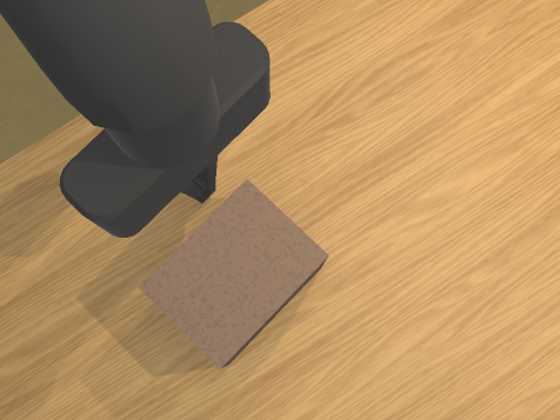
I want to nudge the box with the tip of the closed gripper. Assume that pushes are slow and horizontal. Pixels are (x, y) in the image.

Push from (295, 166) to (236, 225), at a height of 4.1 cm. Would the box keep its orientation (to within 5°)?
No.
